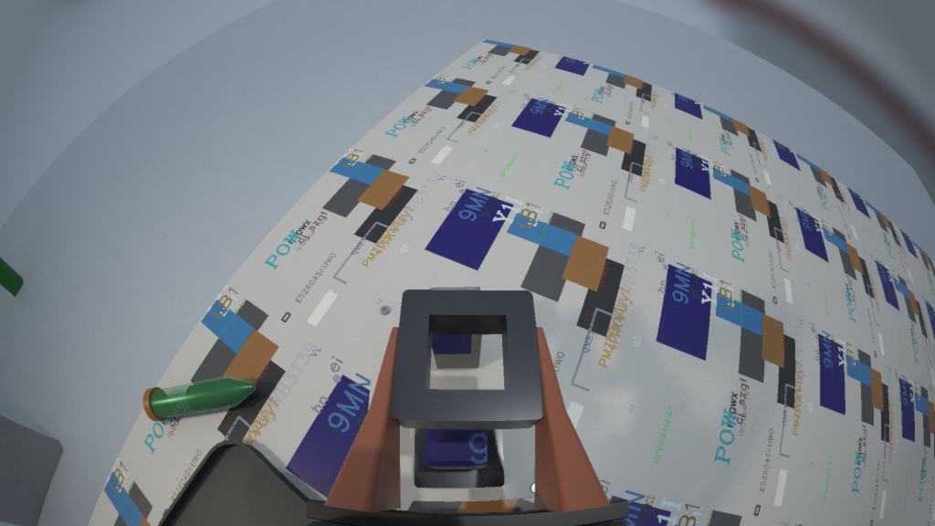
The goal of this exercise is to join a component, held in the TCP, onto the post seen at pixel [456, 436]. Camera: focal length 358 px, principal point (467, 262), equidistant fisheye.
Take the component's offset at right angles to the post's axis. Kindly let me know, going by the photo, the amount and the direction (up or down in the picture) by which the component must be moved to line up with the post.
Down, 21 mm
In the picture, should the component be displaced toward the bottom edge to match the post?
Yes
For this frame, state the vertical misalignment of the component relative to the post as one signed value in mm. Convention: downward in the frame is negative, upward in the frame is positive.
+21 mm
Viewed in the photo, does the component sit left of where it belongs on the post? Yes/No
No
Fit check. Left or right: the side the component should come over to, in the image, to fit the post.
Left
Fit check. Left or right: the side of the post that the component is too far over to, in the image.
Right
